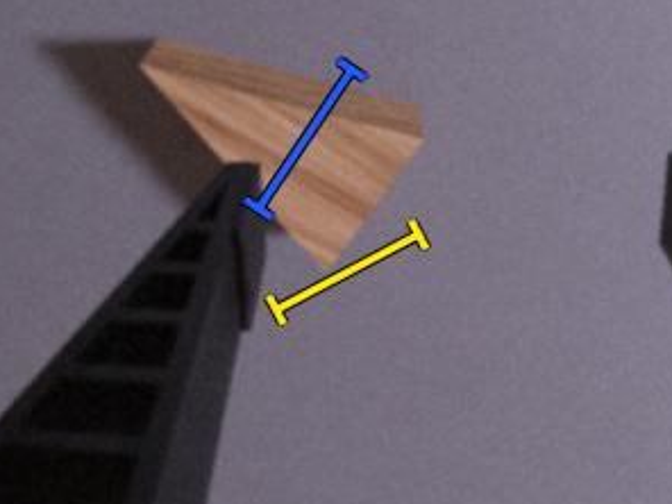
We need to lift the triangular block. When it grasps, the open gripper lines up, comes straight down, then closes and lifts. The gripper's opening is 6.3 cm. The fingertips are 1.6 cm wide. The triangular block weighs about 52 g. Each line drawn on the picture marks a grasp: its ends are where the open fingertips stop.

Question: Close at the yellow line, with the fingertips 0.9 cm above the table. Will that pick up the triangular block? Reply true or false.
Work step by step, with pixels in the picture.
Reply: Open fingertips: (276, 309) and (418, 234)
Way in: clear.
Between the pads: nothing. They close 0.7 cm to the side of it.
Answer: false
